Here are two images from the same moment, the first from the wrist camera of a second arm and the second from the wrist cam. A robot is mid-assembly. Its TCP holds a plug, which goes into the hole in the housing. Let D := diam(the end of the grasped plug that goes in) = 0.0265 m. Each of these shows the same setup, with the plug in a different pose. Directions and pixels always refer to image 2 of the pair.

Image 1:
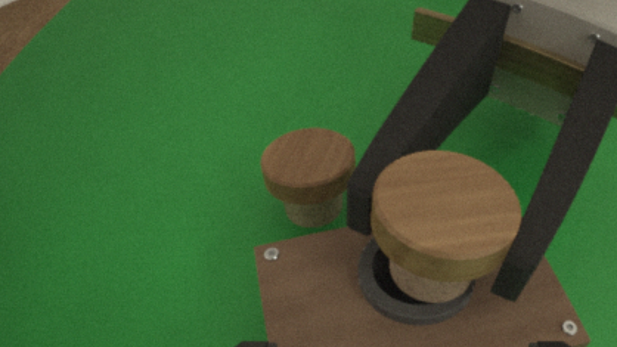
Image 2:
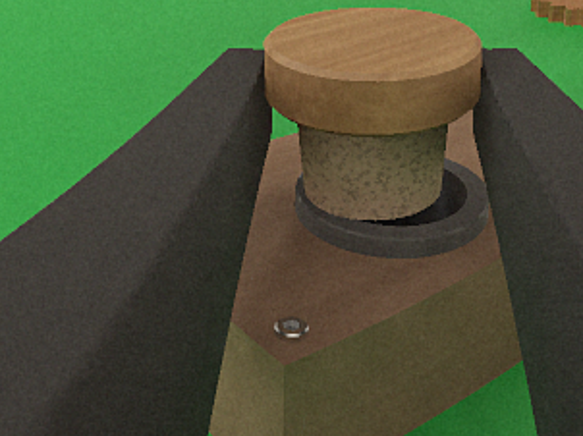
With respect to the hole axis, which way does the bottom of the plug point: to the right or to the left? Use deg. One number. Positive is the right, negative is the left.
3.4
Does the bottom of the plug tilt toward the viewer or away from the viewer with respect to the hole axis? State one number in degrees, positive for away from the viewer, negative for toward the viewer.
-0.2
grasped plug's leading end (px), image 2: (372, 186)
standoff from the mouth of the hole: 0.9 mm

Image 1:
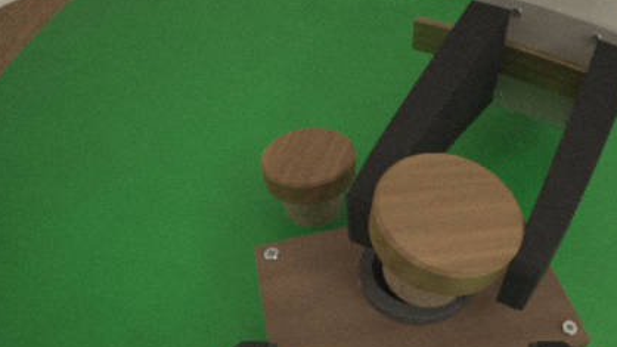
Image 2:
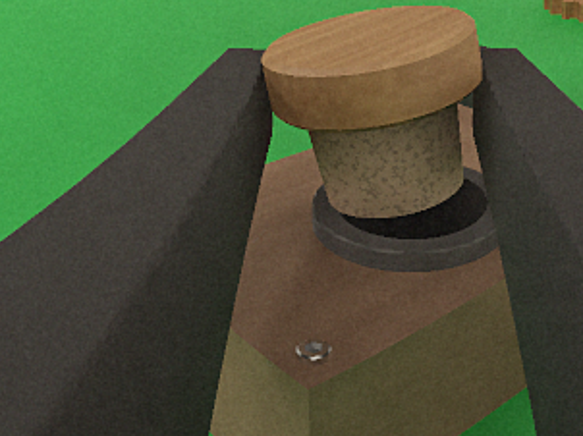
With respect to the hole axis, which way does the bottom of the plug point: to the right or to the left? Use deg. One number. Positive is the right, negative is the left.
10.0
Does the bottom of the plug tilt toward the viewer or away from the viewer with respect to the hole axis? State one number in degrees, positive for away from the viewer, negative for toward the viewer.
-2.8
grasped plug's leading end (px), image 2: (395, 186)
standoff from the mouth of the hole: 2.4 mm

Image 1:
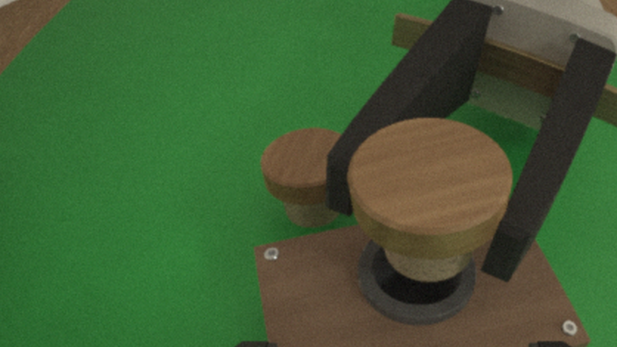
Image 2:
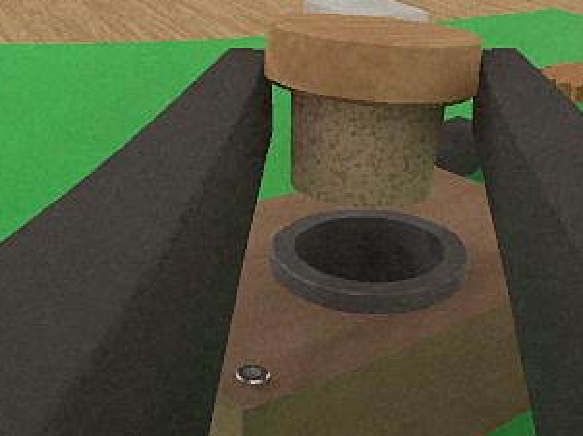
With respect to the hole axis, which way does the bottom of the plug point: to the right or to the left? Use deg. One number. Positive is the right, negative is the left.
-2.5
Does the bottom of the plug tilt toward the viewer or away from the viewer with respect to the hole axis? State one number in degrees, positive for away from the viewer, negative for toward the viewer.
-6.3
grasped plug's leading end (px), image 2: (359, 186)
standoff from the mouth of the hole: 12.1 mm
